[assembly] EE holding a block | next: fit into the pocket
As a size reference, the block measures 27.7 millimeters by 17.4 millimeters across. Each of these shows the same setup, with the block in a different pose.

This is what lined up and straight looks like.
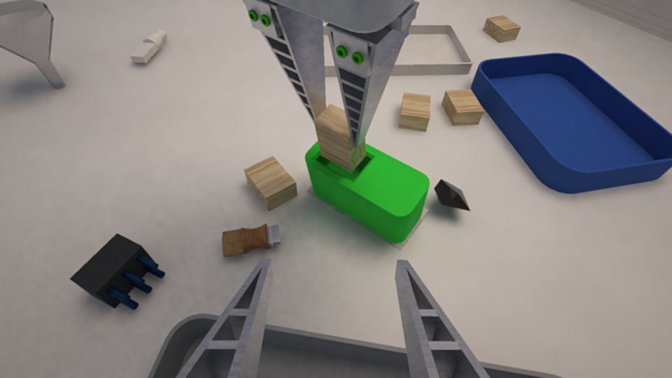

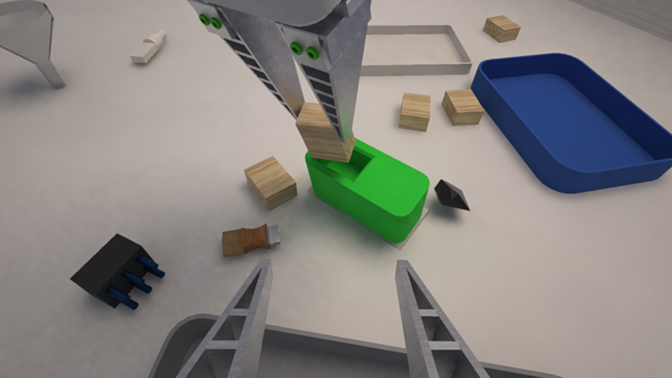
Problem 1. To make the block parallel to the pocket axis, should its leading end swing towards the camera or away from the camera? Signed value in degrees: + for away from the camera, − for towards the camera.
-2

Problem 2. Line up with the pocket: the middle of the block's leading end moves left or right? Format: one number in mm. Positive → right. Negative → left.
6.2

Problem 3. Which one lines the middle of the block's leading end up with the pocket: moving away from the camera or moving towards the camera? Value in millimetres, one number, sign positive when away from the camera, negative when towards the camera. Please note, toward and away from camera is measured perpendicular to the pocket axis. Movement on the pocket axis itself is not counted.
0.8

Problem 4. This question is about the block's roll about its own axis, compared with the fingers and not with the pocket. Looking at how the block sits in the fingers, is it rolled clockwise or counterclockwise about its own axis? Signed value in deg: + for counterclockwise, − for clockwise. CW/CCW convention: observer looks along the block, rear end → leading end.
17

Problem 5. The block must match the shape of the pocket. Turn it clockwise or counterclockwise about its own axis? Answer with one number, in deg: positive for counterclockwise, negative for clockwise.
-20

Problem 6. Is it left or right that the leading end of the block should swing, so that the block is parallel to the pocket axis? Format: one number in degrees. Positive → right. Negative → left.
-7

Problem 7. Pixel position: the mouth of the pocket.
[343, 157]

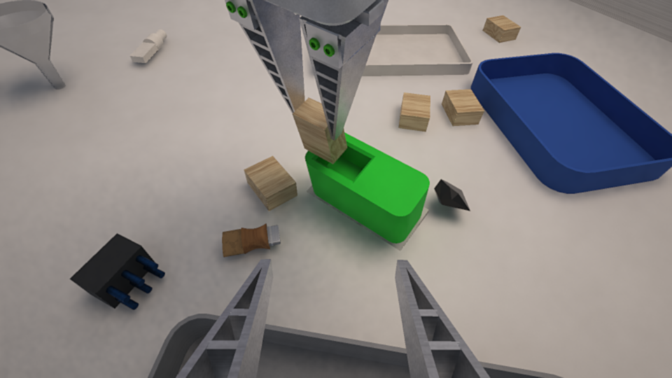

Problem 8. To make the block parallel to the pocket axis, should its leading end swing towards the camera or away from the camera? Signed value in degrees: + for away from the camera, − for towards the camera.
0

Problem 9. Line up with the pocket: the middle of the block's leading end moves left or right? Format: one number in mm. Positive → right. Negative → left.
11.9

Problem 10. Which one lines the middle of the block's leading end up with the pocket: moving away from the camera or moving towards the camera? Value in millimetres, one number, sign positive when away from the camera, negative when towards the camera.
-10.4

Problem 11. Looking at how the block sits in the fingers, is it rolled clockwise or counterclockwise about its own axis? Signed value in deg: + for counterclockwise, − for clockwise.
0

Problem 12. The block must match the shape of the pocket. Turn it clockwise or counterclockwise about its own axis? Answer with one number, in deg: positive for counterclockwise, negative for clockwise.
0

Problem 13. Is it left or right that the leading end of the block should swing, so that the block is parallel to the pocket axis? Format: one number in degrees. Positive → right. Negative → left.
-3

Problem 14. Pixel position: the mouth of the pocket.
[343, 157]

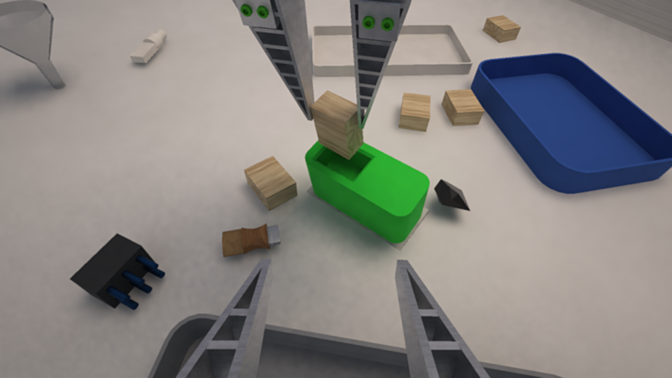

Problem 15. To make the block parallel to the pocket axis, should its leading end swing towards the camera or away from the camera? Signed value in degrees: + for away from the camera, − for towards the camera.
0

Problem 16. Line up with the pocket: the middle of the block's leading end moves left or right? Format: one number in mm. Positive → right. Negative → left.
0.3

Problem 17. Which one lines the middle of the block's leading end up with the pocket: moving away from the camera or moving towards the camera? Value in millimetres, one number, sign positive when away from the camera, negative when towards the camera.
-7.9

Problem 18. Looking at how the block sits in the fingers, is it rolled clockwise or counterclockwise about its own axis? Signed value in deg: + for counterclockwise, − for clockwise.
-23

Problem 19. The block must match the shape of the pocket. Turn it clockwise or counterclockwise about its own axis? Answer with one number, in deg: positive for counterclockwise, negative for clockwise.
1

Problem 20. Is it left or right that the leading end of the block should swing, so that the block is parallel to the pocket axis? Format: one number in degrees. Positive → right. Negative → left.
-2

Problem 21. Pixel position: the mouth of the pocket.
[343, 157]

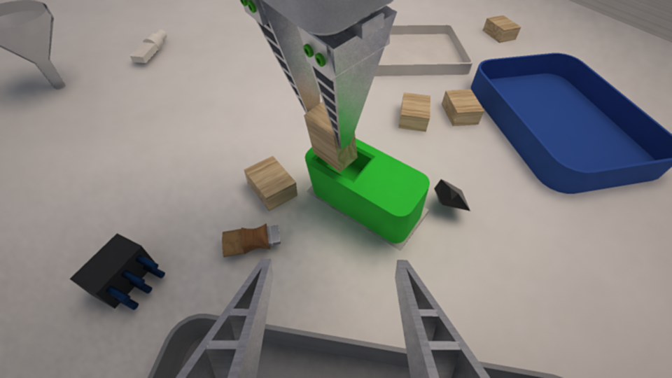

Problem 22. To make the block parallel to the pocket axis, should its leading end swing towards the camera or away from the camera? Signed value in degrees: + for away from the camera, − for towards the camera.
2

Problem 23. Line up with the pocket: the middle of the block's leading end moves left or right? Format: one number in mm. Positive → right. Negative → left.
5.6

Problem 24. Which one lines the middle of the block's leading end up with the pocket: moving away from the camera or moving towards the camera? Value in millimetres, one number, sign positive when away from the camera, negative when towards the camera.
1.0

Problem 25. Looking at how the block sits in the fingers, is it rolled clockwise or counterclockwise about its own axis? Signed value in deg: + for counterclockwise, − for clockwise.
6

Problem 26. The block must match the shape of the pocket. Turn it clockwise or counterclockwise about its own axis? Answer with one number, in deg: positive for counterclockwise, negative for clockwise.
8

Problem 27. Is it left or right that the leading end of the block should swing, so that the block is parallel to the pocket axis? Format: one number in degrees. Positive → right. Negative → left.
-1

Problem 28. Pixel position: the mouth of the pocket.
[343, 157]

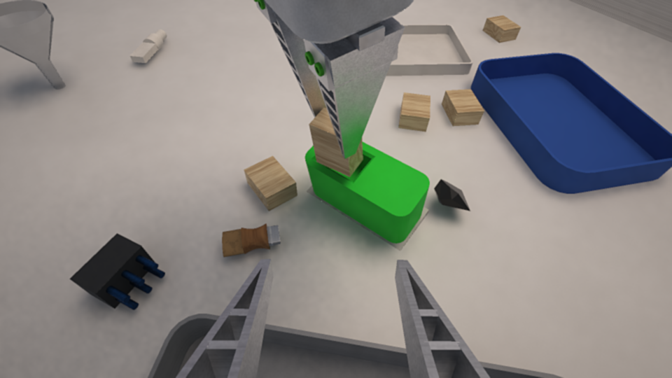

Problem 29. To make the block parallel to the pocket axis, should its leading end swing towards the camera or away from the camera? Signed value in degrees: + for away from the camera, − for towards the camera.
3

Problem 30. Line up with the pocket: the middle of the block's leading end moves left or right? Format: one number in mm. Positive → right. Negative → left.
2.8

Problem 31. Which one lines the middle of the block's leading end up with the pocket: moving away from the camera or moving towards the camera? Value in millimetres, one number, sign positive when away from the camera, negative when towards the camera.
7.2

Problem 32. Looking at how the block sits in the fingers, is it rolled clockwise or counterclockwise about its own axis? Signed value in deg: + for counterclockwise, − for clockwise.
27

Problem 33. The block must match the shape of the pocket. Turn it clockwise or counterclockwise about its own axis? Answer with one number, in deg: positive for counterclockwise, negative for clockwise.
-5

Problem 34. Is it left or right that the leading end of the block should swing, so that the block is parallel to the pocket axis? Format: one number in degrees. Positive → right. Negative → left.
0

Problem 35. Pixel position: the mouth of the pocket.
[343, 157]

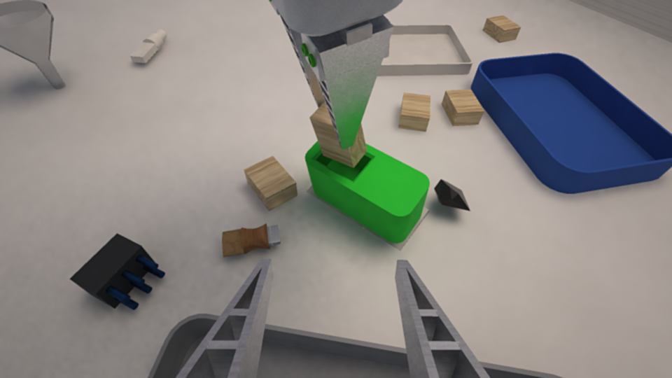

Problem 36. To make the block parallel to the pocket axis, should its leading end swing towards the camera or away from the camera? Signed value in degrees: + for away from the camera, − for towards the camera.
6

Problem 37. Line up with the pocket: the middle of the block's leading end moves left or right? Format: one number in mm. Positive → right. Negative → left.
-1.5

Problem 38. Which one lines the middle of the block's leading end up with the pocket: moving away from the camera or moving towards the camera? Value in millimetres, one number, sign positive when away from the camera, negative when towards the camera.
-1.8

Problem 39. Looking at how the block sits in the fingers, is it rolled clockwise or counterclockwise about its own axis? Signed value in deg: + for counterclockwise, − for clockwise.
31

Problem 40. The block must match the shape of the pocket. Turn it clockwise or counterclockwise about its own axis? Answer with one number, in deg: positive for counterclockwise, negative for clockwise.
-2

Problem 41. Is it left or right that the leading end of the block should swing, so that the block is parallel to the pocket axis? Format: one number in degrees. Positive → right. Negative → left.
-7

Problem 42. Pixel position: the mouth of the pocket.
[343, 157]

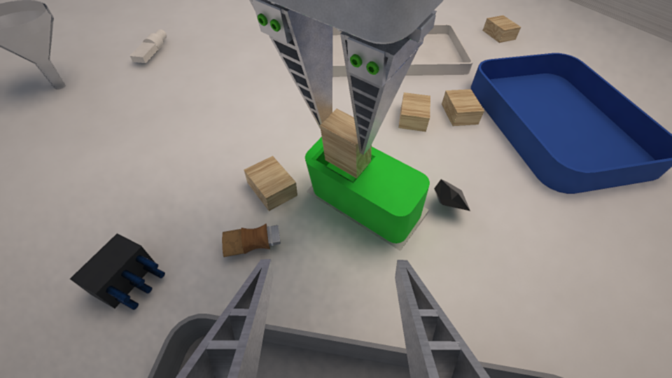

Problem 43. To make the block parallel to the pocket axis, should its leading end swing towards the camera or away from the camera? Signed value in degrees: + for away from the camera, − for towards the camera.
-1

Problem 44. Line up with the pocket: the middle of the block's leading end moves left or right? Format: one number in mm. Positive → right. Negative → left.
-3.2

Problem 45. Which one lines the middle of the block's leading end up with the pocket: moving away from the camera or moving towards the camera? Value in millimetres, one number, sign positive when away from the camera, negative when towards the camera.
5.7

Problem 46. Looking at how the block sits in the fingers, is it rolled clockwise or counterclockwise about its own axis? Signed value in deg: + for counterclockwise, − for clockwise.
0

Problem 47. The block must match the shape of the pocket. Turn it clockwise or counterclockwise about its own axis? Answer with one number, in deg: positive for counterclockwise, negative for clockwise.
0

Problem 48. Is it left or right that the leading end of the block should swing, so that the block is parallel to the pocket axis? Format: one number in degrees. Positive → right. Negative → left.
1

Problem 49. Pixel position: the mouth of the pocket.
[343, 157]
